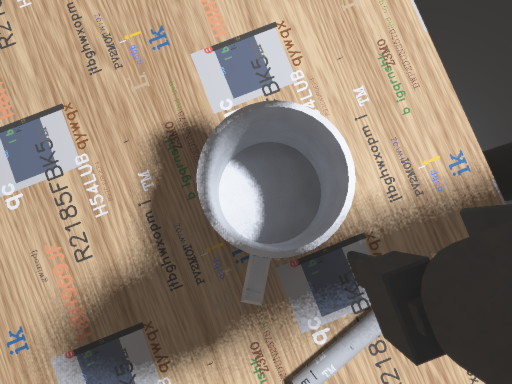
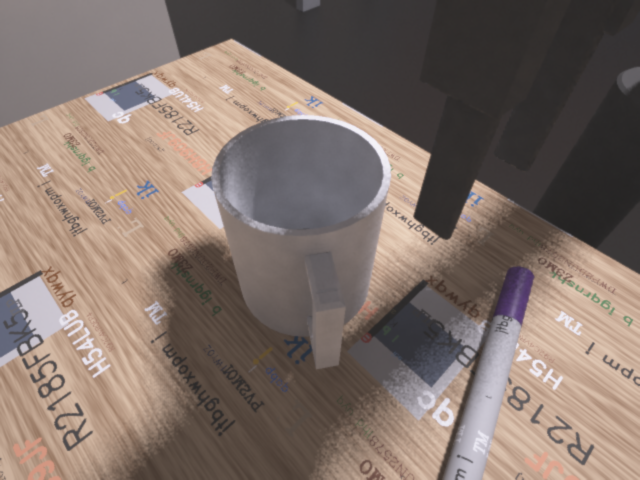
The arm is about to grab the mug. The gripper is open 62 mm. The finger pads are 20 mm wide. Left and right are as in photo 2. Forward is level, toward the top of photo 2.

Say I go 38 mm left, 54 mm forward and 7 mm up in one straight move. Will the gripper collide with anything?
Yes
